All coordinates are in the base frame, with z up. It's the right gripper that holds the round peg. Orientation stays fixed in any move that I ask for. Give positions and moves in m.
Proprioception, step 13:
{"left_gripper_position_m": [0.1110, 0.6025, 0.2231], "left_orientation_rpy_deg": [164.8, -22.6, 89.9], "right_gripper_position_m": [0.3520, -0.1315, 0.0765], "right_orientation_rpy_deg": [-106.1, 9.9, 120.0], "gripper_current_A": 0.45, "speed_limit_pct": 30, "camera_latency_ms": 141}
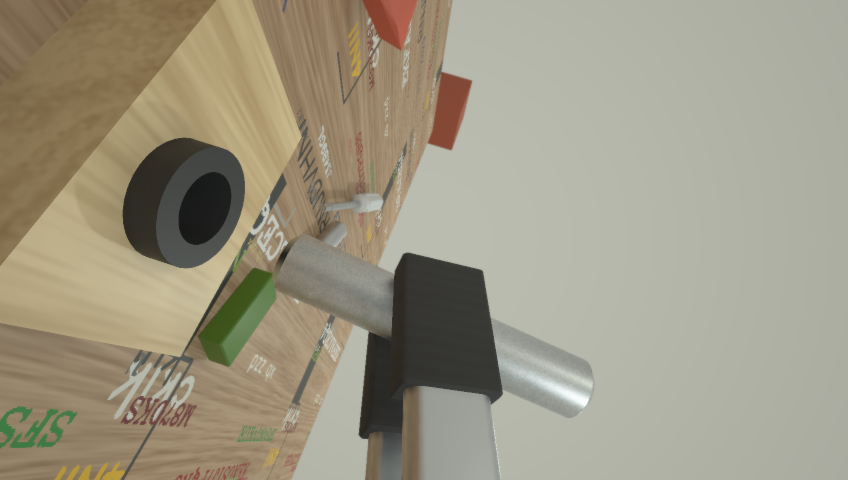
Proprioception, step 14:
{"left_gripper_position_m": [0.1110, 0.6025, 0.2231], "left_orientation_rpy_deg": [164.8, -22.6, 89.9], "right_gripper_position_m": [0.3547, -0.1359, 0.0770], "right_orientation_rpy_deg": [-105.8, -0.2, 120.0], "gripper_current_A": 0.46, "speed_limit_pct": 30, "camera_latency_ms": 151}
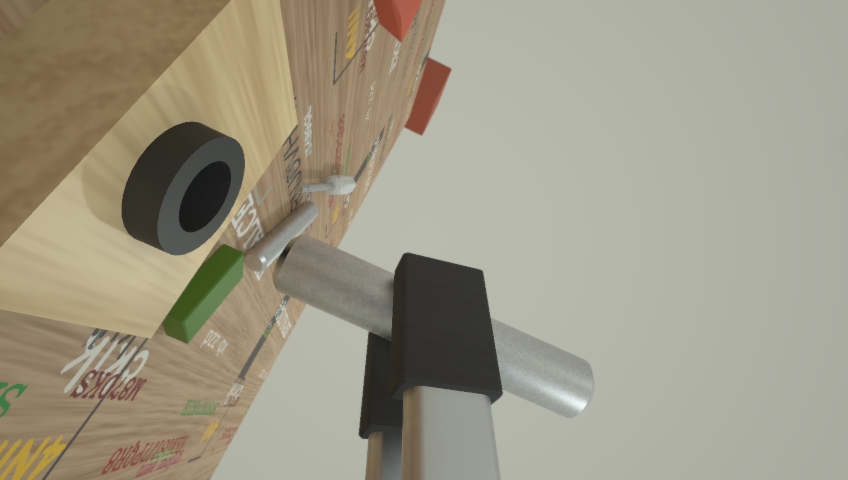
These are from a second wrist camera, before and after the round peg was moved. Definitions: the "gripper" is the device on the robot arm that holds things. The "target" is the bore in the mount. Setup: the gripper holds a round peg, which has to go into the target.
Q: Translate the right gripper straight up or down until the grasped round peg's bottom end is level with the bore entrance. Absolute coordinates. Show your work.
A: Now at [0.3547, -0.1359, 0.0770]
Move by [0.0000, 0.0000, -0.0198]
x: 0.3547 + 0.0000 = 0.3547
y: -0.1359 + 0.0000 = -0.1359
z: 0.0770 - 0.0198 = 0.0572
Final answer: [0.3547, -0.1359, 0.0572]

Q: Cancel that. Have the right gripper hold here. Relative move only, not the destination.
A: [0.0000, 0.0000, 0.0000]
